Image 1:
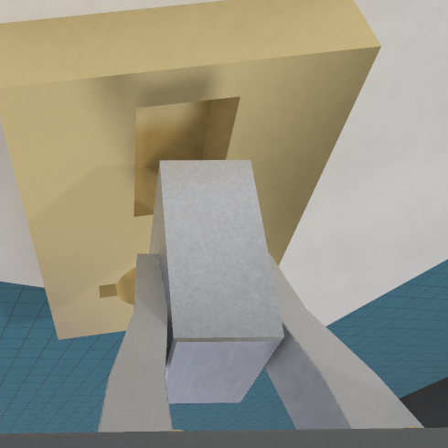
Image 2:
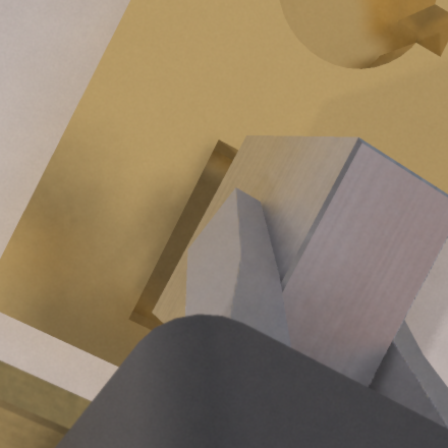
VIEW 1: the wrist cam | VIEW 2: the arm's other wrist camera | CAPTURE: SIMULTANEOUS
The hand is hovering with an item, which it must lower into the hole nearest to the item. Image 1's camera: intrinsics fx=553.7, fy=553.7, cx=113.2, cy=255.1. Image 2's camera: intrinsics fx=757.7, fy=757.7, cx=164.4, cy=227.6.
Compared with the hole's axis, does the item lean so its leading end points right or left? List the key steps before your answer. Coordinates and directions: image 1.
Leading end at (193, 209)
50 mm back along its center line: (211, 367)
If it were straight, that would be at (235, 366)
The difference has a component of 23.2 px left
At about 3.95 px/mm, that's 23.2 / 3.95 = 5.9 mm
Its back end leans asin(5.9 / 50) = 7° that way, so its leading end points right
Answer: Right
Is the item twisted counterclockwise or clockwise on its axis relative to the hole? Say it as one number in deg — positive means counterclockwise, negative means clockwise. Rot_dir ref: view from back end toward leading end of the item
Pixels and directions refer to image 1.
-2
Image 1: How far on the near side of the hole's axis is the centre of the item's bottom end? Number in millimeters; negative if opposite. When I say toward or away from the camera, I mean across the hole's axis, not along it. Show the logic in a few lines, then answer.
Image 1: leading end at (193, 209), hole at (180, 163)
Image 2: leading end at (241, 246), hole at (223, 254)
Let g be the gap along the axis, d the offset away from image 1's camera, and s the offset to the right in image 1
s ≈ 0.2 mm
In image 1 it looks 14.3 mm out along the axis: 0.78 g + 0.63 d = 14.3
In image 2 it looks -3.2 mm across the axis (down is positive): -0.98 d + 0.18 s = -3.2
Solving: g = 15.7 mm, d = 3.3 mm
Answer: -3.3
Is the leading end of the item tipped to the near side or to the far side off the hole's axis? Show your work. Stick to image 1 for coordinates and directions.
If it were straight, the item would be seen about 56° from end-on
It's seen about 54° from end-on
Its back end leans 56 - 54 = 2° to the near side, so its leading end points to the far side
Answer: Far side
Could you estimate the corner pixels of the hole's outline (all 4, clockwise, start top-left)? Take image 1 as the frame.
(136, 108), (240, 96), (214, 206), (133, 216)
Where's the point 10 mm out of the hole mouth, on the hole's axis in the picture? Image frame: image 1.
(187, 188)
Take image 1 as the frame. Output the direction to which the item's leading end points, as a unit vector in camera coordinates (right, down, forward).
[-0.01, -0.85, 0.53]
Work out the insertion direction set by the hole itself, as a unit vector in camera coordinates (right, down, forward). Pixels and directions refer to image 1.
[-0.14, -0.84, 0.52]
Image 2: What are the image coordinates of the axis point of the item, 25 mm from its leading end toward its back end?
(285, 264)
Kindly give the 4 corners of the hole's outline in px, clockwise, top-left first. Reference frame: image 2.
(218, 139), (315, 191), (227, 366), (128, 319)
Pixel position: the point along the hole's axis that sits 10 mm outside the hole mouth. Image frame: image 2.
(233, 258)
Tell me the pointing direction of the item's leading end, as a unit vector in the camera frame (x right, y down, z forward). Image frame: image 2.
[-0.26, -0.12, 0.96]
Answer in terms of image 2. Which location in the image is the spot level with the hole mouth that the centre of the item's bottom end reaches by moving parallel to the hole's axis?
(225, 241)
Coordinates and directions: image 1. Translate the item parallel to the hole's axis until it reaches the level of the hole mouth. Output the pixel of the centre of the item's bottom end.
(183, 170)
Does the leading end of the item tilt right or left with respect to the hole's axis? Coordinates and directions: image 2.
Left
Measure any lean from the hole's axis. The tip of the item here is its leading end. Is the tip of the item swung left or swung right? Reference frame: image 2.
It's swung left.
